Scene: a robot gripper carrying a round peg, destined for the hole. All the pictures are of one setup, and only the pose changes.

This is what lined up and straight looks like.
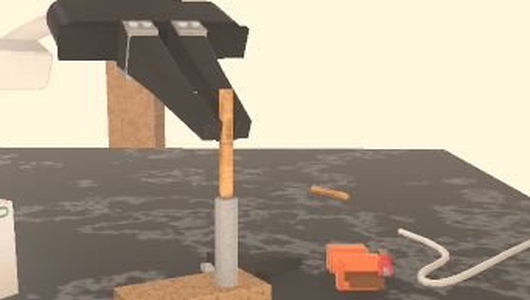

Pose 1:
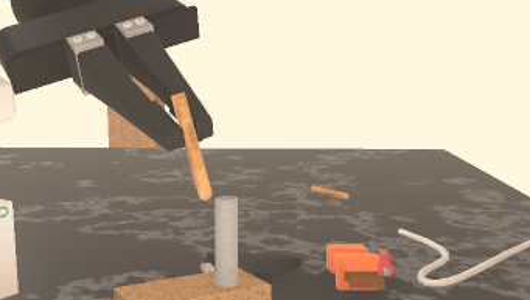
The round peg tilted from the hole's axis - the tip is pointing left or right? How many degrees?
Right, 14°
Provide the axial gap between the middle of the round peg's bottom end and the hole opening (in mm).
0.3 mm

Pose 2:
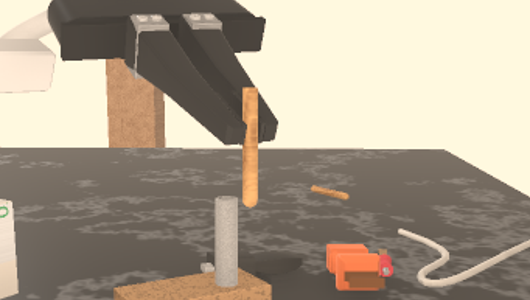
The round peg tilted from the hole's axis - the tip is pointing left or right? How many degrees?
0°
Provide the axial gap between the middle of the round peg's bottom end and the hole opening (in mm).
1.3 mm

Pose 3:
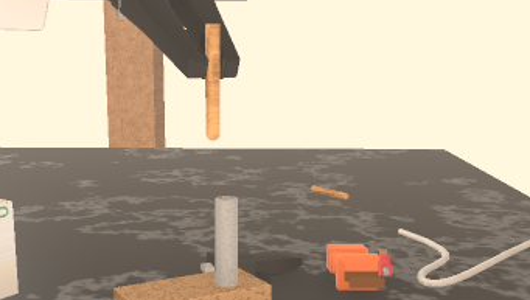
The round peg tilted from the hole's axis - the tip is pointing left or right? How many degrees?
0°
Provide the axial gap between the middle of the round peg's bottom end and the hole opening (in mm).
28.9 mm

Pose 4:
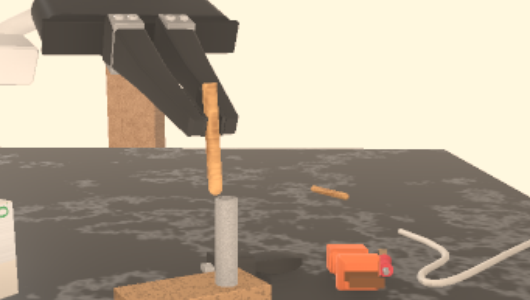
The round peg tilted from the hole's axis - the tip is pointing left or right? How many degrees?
Right, 3°
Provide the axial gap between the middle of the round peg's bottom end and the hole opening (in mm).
3.4 mm

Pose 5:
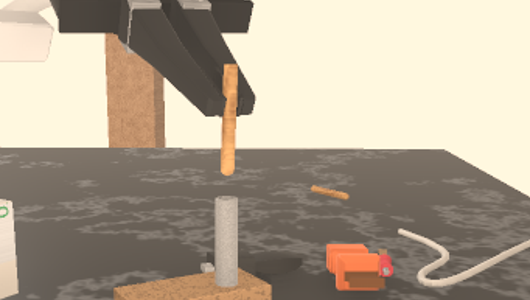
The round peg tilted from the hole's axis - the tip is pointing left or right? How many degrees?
Left, 2°
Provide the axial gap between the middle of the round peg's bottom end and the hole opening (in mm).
11.5 mm

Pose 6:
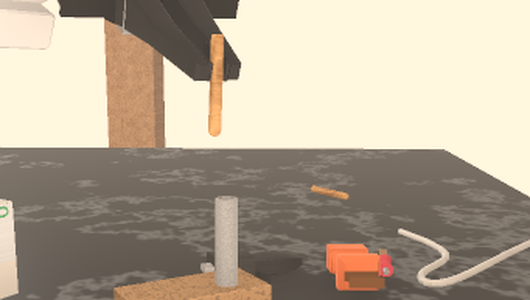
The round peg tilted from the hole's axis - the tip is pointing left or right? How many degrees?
Left, 2°
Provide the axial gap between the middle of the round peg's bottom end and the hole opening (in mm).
27.7 mm
